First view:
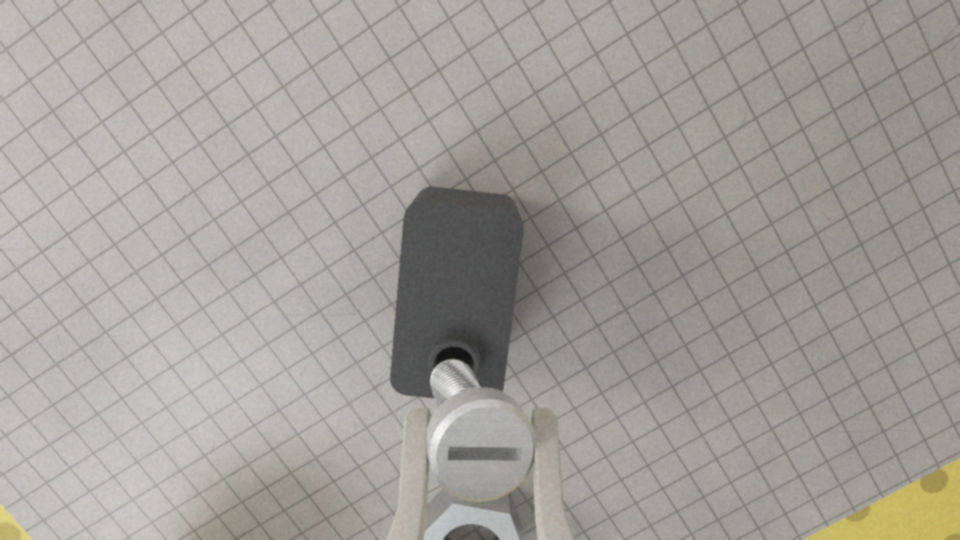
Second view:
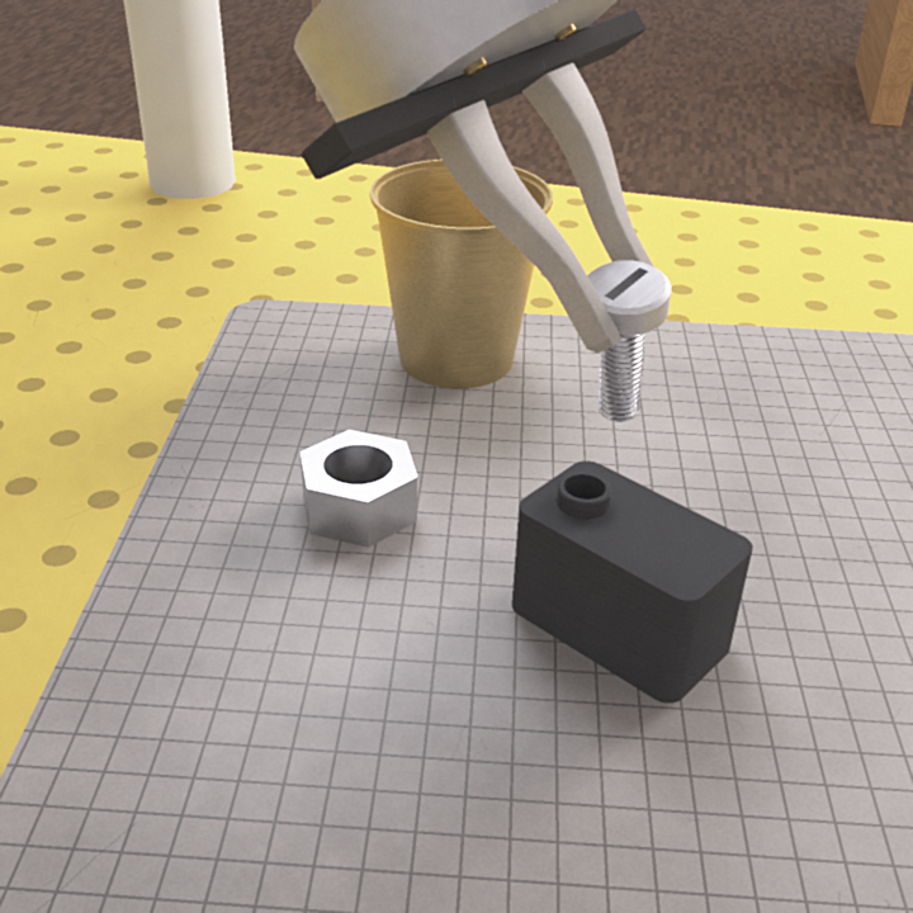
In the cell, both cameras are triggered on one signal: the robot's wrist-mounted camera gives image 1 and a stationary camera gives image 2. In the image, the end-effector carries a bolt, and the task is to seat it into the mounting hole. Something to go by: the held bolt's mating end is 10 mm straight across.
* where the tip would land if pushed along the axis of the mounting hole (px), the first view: [455, 340]
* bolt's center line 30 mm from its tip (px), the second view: [625, 309]
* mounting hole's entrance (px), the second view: [584, 486]
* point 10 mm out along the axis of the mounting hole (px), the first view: [452, 380]
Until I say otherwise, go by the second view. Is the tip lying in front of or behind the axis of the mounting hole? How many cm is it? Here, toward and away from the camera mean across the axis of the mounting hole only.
in front, 0.36 cm
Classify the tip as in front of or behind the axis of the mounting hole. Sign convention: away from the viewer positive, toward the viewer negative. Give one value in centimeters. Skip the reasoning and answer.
-0.36
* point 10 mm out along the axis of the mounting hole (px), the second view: [588, 454]
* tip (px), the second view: [619, 409]
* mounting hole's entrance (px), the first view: [454, 365]
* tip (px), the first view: [451, 379]
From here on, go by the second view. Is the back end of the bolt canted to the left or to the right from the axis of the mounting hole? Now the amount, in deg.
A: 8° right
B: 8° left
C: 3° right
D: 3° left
D
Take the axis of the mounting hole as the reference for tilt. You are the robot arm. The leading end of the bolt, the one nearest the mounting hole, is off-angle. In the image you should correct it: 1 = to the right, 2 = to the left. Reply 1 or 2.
2
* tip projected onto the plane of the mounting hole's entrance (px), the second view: [607, 497]
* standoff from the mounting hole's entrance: 2.66 cm
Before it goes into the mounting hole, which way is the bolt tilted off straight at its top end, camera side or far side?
Camera side
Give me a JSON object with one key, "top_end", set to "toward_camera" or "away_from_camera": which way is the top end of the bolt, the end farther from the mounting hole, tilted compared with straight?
{"top_end": "toward_camera"}
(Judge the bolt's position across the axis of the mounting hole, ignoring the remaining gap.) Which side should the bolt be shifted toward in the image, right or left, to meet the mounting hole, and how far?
Left, 6.0 mm
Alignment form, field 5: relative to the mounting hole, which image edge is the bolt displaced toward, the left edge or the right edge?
Right edge
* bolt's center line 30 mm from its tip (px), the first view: [477, 436]
